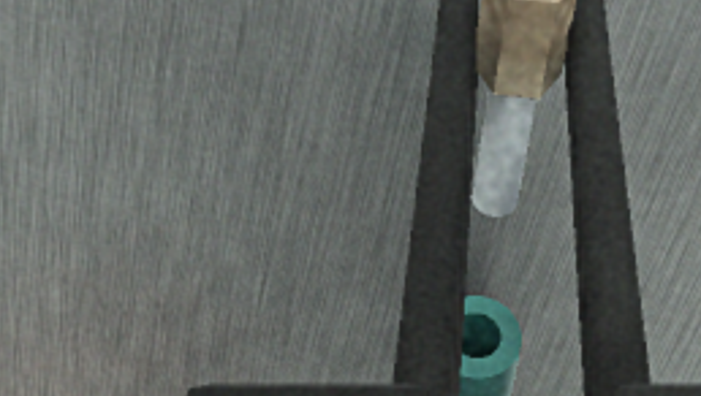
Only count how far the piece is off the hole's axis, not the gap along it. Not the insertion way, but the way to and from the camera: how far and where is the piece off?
3 mm too far from the camera
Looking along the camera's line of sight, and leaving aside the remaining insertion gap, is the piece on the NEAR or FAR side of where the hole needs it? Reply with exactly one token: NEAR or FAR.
FAR
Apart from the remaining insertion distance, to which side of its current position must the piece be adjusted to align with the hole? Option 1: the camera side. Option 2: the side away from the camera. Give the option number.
1
